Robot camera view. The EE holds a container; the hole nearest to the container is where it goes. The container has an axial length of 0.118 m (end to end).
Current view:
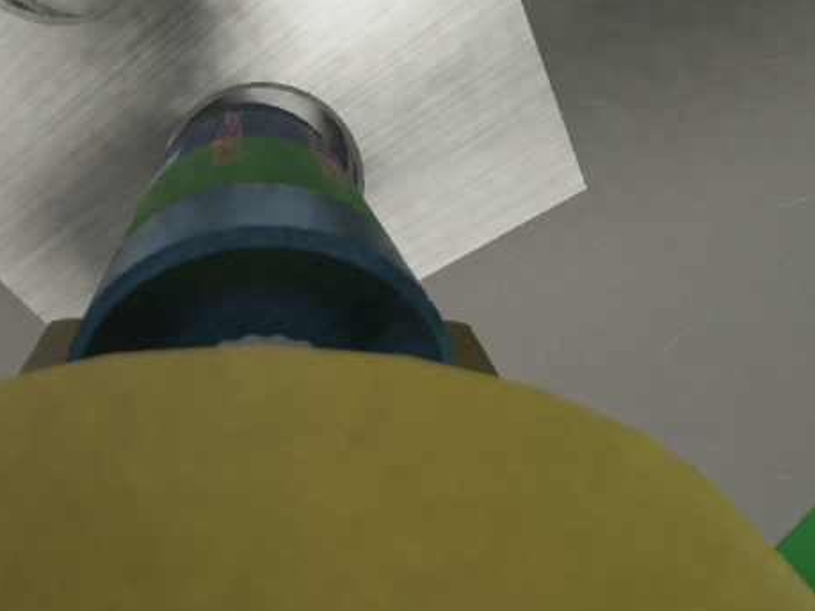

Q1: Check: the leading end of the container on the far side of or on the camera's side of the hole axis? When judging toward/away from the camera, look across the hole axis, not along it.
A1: camera's side
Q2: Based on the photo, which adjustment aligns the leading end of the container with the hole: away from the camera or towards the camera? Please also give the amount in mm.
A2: away, 3 mm
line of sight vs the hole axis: 19°
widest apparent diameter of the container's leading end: 172 px
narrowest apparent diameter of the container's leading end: 169 px
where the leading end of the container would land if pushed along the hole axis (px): (249, 184)
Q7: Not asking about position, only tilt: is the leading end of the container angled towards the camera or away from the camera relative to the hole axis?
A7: away
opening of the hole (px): (261, 194)
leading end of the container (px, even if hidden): (249, 201)
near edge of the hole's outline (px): (261, 88)
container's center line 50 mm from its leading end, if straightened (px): (248, 271)
